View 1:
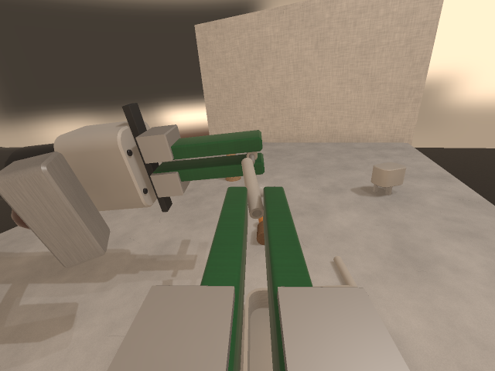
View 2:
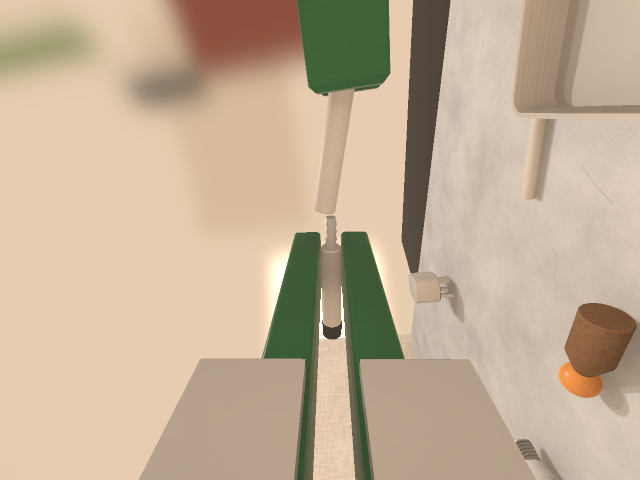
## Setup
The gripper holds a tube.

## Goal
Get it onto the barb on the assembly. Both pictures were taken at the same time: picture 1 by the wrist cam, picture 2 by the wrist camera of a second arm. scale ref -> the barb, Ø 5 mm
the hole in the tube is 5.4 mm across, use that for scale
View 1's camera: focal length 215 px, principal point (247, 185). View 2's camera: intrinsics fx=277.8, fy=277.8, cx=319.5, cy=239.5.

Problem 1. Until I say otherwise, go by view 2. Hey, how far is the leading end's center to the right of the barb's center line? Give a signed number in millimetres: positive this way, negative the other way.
-2.4

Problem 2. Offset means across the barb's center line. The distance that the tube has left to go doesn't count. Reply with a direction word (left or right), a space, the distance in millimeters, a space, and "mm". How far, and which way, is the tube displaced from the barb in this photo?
left 2.4 mm

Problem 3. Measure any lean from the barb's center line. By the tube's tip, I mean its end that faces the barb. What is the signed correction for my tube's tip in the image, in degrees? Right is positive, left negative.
9°

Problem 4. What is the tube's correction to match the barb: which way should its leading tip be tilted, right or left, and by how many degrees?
Right, 9 degrees

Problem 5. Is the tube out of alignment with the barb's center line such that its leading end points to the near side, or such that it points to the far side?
Near side

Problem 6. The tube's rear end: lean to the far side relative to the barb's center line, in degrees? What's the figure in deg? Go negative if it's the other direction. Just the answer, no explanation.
7

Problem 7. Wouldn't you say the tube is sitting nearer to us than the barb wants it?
Yes

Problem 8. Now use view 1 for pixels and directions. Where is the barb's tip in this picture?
(251, 162)

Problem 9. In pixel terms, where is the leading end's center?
(246, 162)

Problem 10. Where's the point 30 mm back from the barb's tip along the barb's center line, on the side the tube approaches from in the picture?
(251, 182)

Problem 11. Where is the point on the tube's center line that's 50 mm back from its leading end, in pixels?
(256, 210)

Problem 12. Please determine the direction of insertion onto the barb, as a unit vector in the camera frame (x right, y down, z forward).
[0.03, -0.49, 0.87]

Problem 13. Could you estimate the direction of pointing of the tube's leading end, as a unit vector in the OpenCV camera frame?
[-0.11, -0.61, 0.78]

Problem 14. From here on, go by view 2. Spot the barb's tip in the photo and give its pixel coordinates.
(330, 217)

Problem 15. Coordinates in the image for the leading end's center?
(324, 211)

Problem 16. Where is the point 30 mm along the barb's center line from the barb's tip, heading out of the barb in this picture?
(329, 136)

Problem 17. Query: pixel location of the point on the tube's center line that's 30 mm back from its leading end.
(336, 126)

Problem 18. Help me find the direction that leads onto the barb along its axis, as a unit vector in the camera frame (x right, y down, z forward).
[0.03, 0.90, 0.43]

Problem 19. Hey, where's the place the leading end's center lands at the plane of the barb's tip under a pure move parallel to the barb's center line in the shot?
(324, 220)

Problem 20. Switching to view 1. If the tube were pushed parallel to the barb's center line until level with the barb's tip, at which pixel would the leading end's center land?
(247, 160)

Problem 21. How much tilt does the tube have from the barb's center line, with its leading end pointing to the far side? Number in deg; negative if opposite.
-8

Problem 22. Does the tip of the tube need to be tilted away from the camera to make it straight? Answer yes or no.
yes
